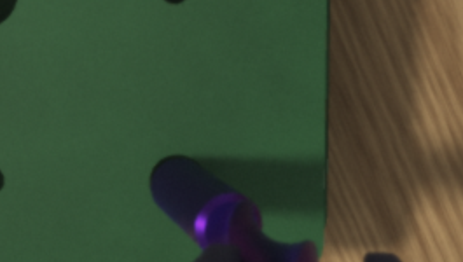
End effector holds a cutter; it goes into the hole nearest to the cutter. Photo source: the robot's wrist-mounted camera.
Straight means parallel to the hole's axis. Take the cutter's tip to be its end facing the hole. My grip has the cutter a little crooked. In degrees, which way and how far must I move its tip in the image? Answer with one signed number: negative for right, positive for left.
-24°
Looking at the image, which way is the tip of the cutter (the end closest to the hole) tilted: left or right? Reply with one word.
left
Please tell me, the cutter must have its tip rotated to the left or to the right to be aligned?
To the right.
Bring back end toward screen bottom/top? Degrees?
Toward screen bottom, 2°
